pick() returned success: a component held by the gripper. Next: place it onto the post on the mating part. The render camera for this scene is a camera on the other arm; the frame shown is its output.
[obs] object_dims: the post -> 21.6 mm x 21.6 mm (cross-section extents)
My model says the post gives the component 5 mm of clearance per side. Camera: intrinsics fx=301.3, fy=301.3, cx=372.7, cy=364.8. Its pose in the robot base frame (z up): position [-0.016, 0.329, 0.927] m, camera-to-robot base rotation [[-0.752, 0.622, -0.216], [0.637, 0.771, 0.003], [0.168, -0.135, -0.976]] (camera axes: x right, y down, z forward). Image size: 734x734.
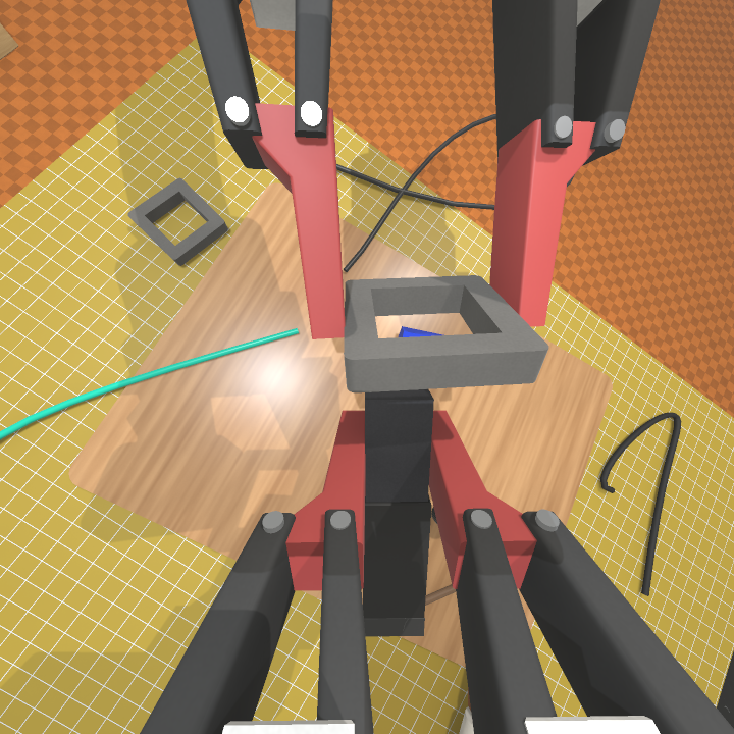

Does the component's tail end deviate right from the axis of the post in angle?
yes
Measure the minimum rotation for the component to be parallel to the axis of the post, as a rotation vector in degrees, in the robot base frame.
[16, -14, -4]
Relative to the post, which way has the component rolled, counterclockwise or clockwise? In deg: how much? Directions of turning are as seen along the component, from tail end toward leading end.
counterclockwise, 3 degrees
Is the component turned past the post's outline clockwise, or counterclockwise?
counterclockwise
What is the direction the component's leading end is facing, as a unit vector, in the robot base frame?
[0.36, 0.63, -0.69]
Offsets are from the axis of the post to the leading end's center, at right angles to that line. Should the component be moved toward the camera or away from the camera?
away from the camera
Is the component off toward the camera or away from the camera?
toward the camera
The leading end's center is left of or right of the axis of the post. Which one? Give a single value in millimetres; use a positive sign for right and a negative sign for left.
8.5
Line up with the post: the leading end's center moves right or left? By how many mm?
left, 8.5 mm
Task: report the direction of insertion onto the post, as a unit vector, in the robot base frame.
[0.54, 0.74, -0.40]
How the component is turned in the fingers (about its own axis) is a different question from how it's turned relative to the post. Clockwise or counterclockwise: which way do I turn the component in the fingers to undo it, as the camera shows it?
counterclockwise
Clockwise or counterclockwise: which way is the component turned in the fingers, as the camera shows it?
clockwise
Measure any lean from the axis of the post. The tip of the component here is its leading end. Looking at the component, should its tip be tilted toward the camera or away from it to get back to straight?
toward
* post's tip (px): (396, 387)
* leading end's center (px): (424, 337)
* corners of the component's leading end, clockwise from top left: (347, 306), (474, 301), (539, 383), (346, 394)
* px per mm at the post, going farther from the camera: 1.0
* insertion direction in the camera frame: [0.00, 0.96, 0.27]
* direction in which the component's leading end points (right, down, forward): [0.01, 0.80, 0.60]
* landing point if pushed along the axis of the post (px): (421, 392)
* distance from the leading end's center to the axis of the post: 9.4 mm
